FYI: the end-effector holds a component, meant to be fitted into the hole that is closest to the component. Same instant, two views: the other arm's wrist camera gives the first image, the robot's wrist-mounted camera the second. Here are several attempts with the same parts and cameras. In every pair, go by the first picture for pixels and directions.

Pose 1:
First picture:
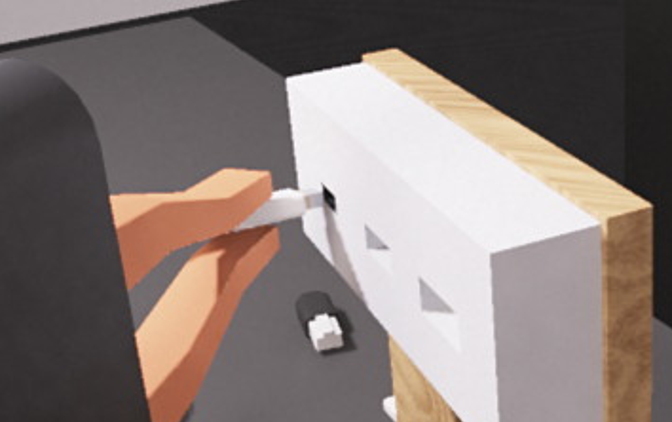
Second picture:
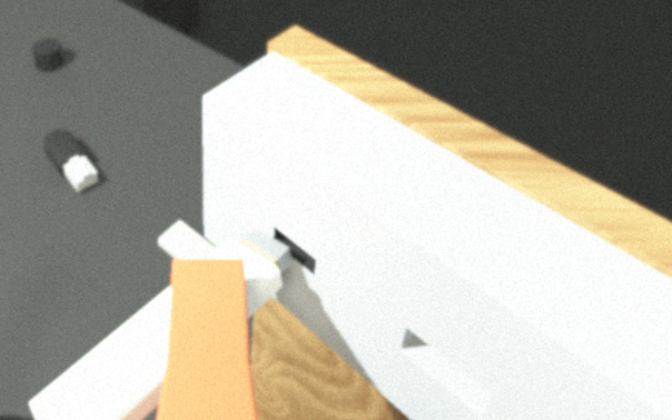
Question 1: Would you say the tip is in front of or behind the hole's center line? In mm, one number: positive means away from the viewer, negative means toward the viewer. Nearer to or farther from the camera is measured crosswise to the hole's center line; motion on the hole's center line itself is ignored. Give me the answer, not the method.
4.4
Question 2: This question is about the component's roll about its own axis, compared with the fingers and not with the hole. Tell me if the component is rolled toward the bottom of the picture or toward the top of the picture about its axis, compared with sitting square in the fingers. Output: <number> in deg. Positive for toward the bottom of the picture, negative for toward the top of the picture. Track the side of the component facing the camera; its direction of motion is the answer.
-15.5
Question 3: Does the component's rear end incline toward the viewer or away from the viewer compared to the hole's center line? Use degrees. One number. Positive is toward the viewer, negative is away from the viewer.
-0.7
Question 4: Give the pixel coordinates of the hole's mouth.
(329, 198)
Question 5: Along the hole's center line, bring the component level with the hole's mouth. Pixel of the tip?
(324, 195)
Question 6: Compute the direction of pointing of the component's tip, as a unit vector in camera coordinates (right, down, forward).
[0.93, -0.20, 0.32]

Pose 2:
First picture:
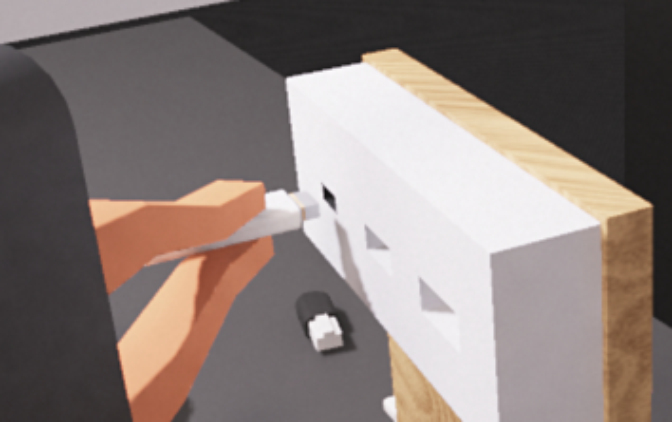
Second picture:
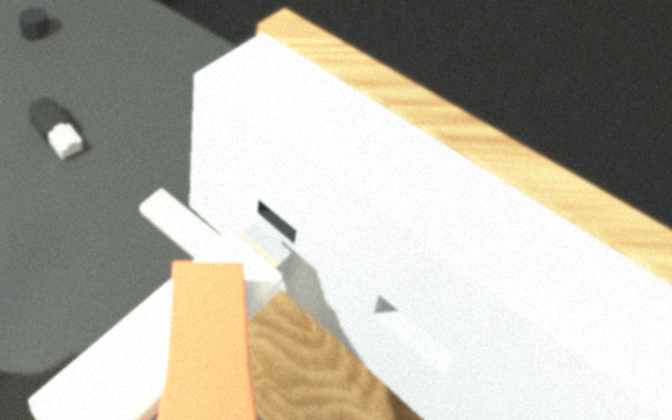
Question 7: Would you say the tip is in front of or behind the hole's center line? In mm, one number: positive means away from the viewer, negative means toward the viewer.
-3.4
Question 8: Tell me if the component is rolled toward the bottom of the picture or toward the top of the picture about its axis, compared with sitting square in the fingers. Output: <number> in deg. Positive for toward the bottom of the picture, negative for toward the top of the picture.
2.4
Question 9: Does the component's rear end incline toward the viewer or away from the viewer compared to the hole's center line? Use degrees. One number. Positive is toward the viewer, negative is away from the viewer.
0.0
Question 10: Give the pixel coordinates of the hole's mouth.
(329, 198)
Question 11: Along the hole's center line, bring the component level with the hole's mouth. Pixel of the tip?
(333, 199)
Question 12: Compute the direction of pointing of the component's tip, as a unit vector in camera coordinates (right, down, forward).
[0.92, -0.21, 0.33]
